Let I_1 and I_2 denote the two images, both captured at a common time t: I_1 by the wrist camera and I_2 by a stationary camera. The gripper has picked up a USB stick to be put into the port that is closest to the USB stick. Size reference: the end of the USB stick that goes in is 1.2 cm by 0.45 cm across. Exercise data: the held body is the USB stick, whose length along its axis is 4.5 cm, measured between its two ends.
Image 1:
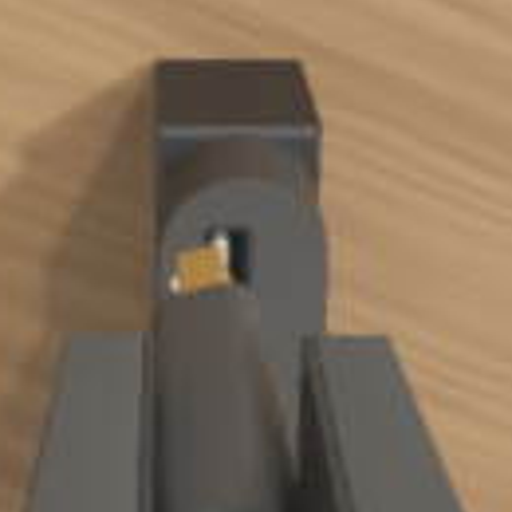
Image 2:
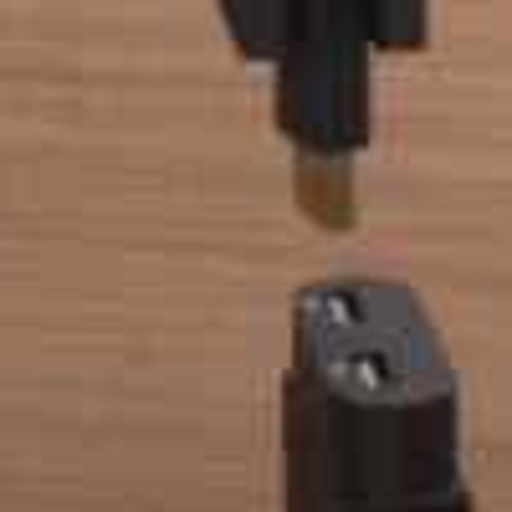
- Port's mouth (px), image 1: x=228, y=282
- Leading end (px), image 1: x=212, y=300
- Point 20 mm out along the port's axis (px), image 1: x=237, y=374
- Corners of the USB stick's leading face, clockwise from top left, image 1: x=175, y=253, x=219, y=242, x=249, y=346, x=206, y=356
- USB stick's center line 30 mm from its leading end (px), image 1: x=226, y=470
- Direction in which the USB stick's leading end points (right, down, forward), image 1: [0.00, -0.33, 0.94]
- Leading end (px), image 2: x=324, y=219
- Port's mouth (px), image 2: x=345, y=305
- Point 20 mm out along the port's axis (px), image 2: x=342, y=172
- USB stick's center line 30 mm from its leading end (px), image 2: x=320, y=14
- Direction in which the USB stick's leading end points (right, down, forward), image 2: [0.01, 0.86, 0.51]
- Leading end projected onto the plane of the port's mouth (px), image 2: x=326, y=297
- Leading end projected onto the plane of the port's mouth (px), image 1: x=208, y=250
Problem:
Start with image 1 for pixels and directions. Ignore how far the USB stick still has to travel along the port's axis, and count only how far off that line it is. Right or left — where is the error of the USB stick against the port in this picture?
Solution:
Left
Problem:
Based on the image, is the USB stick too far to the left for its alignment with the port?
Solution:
Yes
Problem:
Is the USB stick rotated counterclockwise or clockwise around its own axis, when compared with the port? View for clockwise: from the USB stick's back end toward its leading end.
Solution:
Counterclockwise
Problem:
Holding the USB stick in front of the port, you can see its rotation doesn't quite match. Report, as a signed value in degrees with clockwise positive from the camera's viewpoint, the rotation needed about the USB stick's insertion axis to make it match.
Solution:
+15.7 degrees
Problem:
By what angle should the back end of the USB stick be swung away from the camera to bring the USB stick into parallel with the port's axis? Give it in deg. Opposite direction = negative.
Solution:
0.0
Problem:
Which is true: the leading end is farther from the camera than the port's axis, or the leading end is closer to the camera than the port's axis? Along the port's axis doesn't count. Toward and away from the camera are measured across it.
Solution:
Closer
